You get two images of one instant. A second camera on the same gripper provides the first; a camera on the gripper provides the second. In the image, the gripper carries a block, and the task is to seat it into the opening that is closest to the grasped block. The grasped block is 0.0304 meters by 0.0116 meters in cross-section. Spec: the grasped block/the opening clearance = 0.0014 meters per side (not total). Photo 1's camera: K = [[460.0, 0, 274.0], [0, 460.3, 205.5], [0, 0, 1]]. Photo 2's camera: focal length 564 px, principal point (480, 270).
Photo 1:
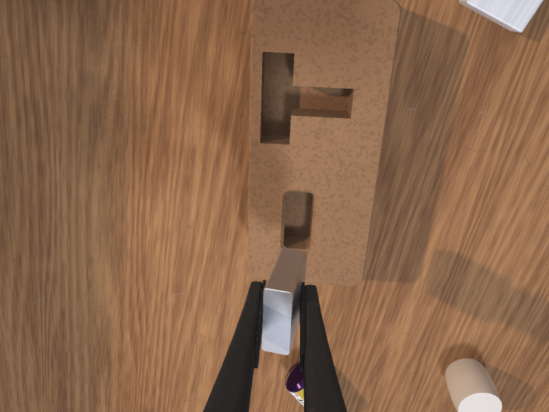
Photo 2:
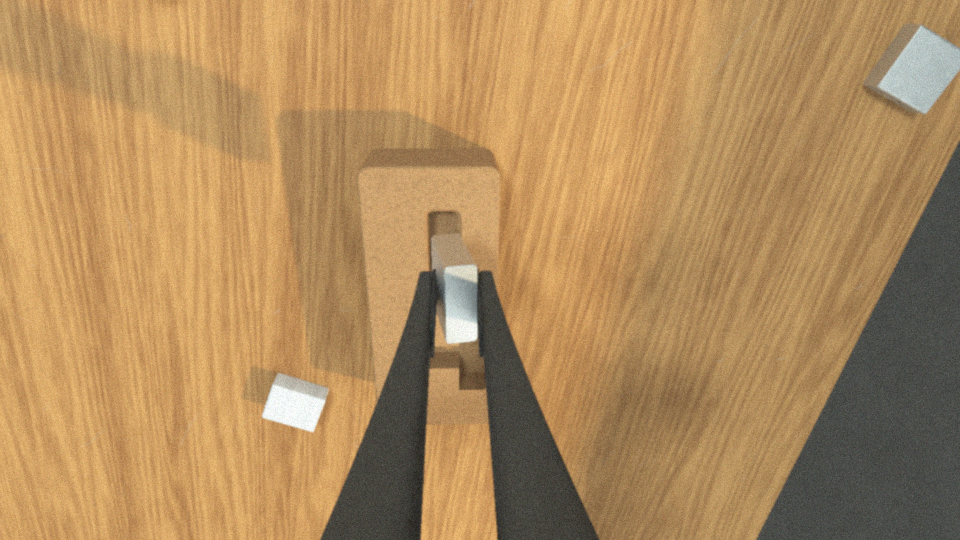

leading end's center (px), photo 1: (292, 278)
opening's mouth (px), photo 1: (298, 222)
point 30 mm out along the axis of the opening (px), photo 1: (298, 252)
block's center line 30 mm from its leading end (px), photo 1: (277, 321)
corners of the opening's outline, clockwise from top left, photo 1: (286, 192), (314, 194), (310, 251), (283, 249)
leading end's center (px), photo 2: (446, 269)
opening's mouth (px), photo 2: (443, 245)
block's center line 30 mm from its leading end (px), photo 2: (461, 304)
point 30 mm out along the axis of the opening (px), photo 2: (442, 273)
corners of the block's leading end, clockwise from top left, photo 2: (430, 235), (460, 232), (461, 302), (433, 304)
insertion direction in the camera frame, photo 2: [-0.04, -0.43, 0.90]
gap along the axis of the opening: 41.5 mm
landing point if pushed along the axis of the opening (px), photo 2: (447, 231)
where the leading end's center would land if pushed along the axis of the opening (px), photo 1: (293, 234)
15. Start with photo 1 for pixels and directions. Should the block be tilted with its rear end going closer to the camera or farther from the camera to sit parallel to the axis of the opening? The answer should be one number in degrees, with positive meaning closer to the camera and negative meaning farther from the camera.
0
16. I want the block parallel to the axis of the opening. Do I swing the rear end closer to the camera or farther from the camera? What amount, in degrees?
0 degrees
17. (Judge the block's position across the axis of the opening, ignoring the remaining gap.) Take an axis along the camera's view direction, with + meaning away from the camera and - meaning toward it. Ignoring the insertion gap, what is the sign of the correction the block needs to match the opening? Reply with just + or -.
-
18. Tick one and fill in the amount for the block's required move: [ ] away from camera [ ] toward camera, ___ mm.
Toward camera, 6.9 mm
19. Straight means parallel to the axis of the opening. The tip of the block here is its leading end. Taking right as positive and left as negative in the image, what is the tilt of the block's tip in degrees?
10°
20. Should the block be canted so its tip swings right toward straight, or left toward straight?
Left
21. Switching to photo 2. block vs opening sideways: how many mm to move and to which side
1.8 mm, left
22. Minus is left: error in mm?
1.8 mm
